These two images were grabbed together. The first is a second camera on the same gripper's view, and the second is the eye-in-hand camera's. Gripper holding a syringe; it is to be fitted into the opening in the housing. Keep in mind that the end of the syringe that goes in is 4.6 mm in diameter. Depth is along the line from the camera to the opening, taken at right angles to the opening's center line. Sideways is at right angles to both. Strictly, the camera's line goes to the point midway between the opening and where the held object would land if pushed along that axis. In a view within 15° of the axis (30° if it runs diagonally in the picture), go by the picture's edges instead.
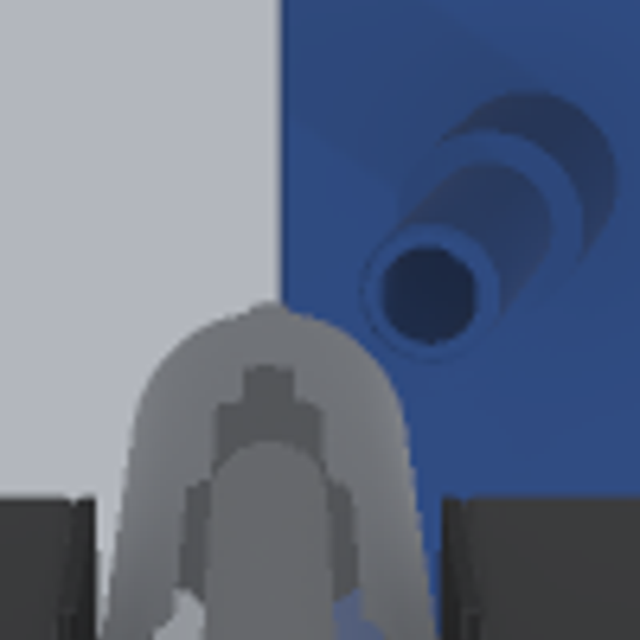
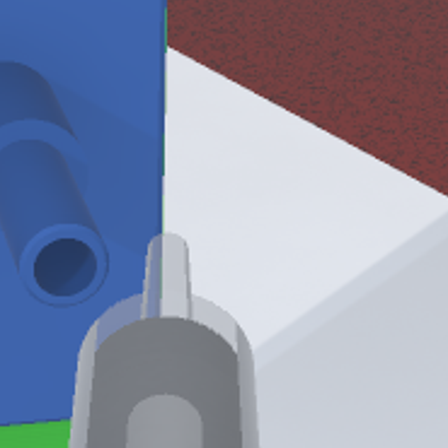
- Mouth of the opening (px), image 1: (428, 295)
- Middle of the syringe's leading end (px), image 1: (268, 333)
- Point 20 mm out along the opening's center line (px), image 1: (358, 376)
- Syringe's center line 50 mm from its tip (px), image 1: (268, 620)
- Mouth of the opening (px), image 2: (65, 267)
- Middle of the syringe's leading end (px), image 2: (168, 251)
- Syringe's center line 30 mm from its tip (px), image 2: (165, 412)
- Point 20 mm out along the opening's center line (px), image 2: (108, 371)
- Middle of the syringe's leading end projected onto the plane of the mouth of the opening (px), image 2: (161, 239)
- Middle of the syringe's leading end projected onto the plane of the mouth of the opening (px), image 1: (279, 322)

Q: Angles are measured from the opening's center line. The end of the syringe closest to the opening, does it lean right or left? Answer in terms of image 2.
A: It leans right.

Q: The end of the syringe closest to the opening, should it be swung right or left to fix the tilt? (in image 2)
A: It should be swung left.

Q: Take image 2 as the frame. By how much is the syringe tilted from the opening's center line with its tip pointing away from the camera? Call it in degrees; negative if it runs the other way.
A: 6.2

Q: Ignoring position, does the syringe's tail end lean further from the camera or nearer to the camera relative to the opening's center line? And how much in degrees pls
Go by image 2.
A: Nearer, 6.2 degrees
